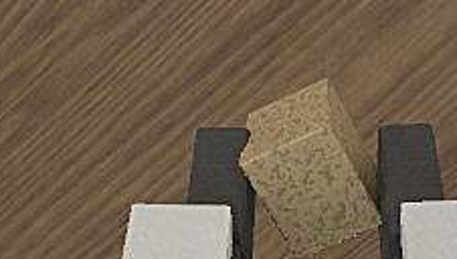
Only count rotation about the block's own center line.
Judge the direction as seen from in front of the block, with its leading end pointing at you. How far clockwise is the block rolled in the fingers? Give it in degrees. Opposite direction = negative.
26
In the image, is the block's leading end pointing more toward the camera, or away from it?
away
